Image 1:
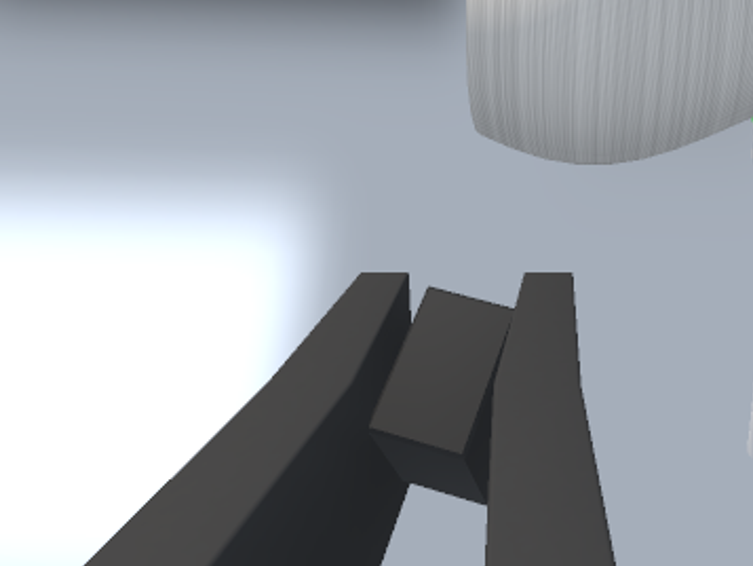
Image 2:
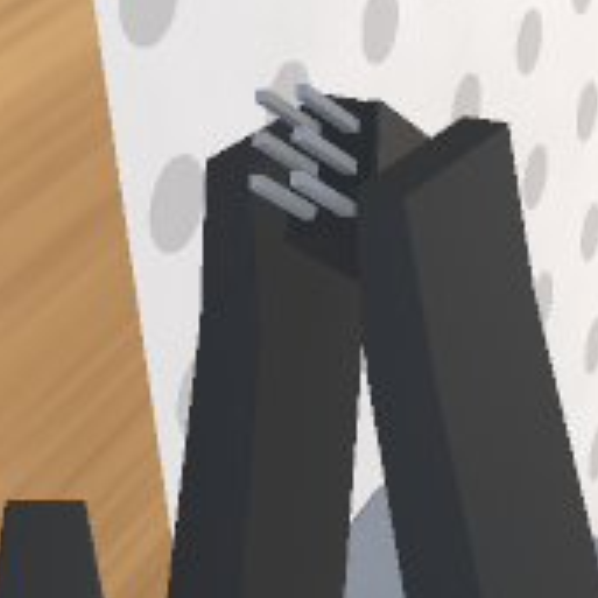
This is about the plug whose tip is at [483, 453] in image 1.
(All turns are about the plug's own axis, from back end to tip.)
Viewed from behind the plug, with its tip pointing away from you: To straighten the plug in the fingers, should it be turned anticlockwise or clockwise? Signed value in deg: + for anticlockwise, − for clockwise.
14
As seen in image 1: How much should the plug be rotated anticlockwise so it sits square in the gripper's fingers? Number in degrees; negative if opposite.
14
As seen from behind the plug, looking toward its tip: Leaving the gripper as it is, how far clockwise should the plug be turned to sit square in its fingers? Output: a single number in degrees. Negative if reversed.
-14
